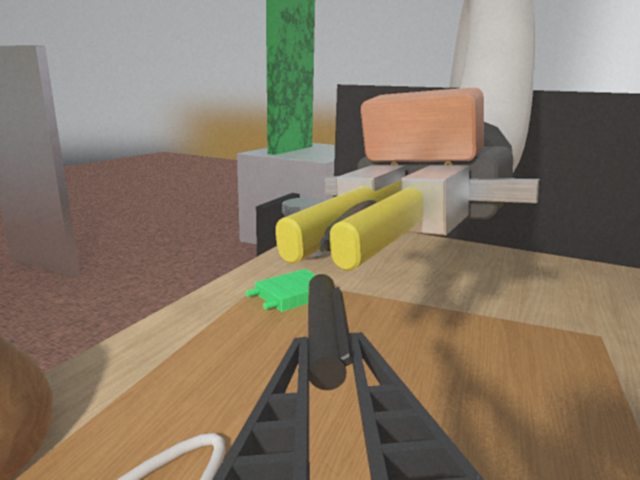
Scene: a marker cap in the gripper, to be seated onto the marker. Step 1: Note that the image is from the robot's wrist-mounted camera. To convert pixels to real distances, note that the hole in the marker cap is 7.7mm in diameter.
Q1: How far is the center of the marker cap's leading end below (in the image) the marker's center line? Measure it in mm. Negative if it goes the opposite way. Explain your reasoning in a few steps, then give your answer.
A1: Leading end at (321, 285), marker at (321, 249)
Gap along the axis ≈ 11.9 mm
Pushed straight on, it lands at (331, 274)
Its miss has a component of 23.9 px down in the image
Scale that way ≈ 2.45 px/mm
Offset = 23.9 / 2.45 = 9.8 mm
=> 9.8

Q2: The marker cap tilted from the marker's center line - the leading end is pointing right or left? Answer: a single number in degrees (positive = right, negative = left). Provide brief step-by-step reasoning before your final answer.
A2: Leading end at (321, 285)
50 mm back along its center line: (326, 360)
If it were straight, that would be at (261, 357)
The difference has a component of 61.5 px right
At about 3.62 px/mm, that's 61.5 / 3.62 = 17.0 mm
Its rear end leans asin(17.0 / 50) = 20° that way, so its leading end points left
=> -20

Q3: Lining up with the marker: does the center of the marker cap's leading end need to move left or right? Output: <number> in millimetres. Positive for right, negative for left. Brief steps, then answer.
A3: Leading end at (321, 285), marker at (321, 249)
Gap along the axis ≈ 11.9 mm
Pushed straight on, it lands at (331, 274)
Its miss has a component of 9.4 px right
Scale that way ≈ 2.5 px/mm
Offset = 9.4 / 2.5 = 3.8 mm
=> -3.8

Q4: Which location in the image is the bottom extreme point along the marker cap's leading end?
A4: (321, 298)

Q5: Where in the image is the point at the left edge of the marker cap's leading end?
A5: (308, 286)

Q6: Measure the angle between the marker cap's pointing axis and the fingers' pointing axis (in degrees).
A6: 0

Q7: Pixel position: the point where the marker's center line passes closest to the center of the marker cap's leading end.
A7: (311, 259)

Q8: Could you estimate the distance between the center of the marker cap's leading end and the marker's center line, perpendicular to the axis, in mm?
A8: 10.5
